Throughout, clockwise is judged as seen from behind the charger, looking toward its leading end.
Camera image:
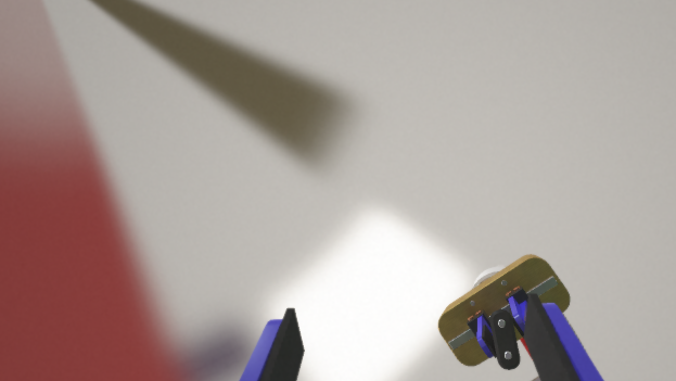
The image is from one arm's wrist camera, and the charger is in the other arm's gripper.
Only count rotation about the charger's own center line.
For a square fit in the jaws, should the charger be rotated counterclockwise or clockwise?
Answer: clockwise
